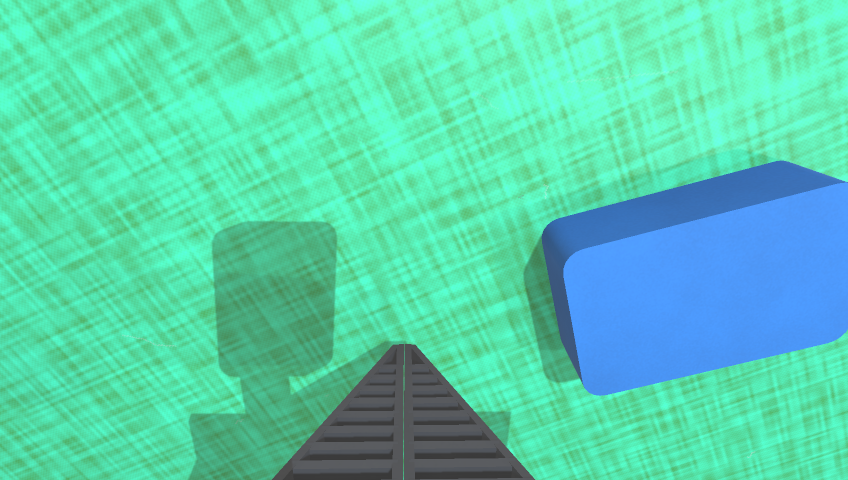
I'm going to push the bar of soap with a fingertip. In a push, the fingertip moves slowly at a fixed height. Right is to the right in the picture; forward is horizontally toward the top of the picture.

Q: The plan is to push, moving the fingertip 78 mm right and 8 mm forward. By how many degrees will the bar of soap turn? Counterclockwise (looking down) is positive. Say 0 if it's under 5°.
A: 15

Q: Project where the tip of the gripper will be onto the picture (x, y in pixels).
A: (650, 327)

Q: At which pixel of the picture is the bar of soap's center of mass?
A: (690, 279)

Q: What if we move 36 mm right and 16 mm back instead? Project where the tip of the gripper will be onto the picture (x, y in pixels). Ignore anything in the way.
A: (513, 391)

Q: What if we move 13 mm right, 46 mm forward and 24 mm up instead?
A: (454, 252)

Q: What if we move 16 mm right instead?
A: (454, 352)

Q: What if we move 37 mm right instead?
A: (519, 350)
